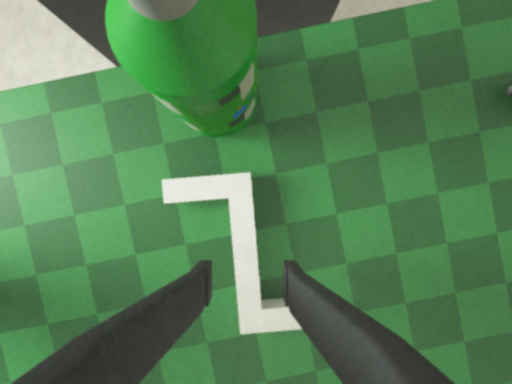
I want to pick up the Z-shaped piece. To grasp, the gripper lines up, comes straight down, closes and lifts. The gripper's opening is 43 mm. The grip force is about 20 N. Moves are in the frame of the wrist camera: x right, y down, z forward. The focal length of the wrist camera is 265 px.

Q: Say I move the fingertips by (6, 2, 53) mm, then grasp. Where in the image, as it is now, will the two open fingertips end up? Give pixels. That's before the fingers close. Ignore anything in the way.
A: (230, 259) and (283, 259)

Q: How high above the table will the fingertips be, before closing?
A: 7 mm

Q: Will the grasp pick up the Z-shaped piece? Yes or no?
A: Yes

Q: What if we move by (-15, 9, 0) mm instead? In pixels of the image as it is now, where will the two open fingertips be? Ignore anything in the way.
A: (187, 293) and (257, 293)

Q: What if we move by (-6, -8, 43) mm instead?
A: (214, 249) and (269, 249)
